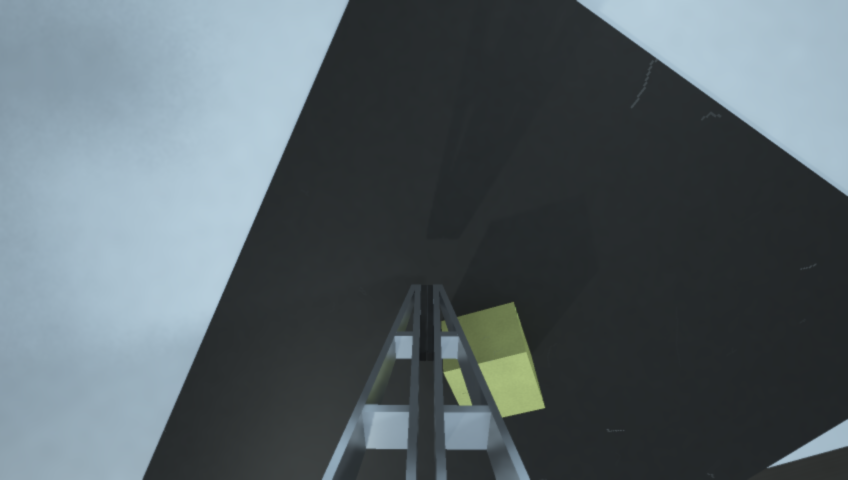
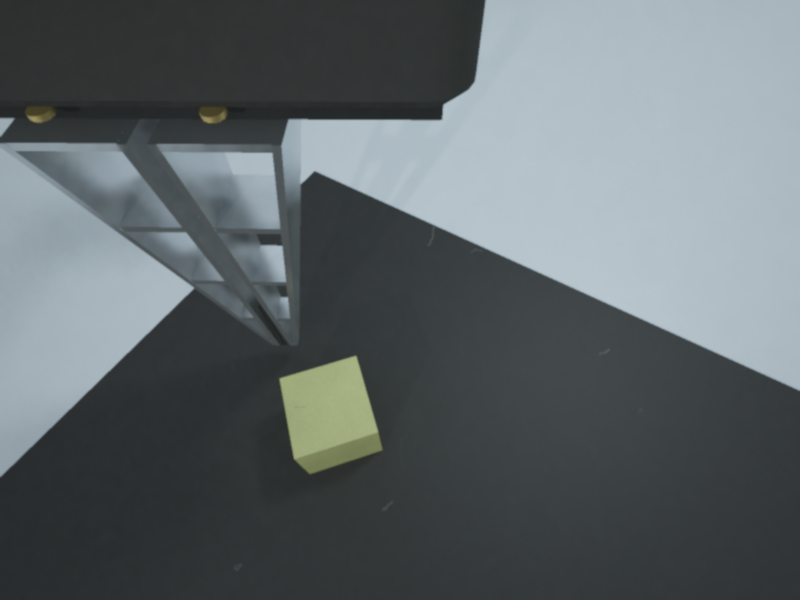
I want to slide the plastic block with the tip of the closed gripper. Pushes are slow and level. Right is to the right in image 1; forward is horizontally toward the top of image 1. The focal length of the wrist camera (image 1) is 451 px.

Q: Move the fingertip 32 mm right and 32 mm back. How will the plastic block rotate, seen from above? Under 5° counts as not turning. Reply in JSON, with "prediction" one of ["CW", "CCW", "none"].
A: {"prediction": "CW"}

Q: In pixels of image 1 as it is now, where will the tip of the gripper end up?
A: (508, 354)

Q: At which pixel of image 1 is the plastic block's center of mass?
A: (491, 362)
